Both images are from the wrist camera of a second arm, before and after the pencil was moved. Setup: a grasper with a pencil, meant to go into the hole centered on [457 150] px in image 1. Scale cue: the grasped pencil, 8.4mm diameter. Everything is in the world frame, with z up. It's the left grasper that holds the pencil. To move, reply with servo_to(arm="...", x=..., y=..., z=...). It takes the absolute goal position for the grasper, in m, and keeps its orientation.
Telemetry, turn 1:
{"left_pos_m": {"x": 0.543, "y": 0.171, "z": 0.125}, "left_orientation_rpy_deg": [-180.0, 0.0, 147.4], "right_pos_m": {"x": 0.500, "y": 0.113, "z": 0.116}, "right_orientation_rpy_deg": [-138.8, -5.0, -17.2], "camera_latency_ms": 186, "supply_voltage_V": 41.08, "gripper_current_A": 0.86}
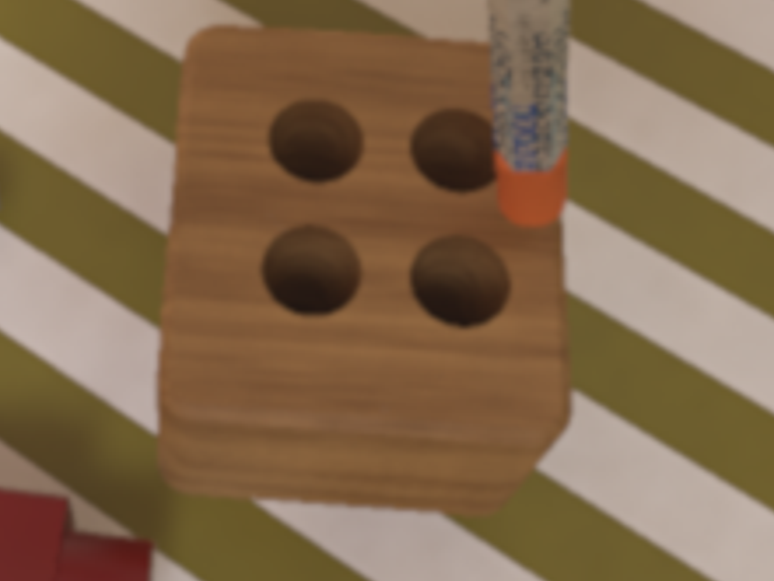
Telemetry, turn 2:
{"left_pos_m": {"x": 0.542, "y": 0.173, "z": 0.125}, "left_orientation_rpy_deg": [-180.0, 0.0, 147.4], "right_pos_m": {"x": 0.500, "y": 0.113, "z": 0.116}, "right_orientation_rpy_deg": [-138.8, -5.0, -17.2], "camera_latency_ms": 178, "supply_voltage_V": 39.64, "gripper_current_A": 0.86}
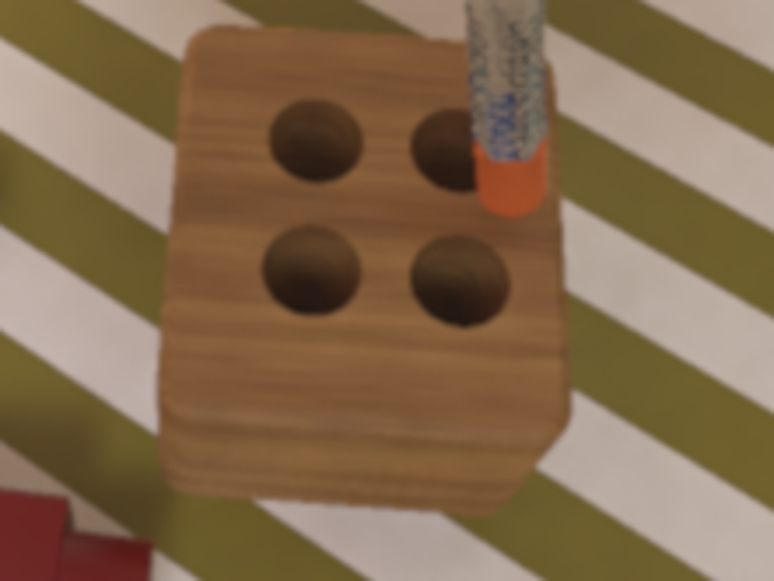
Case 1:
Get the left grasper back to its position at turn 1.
servo_to(arm="left", x=0.543, y=0.171, z=0.125)
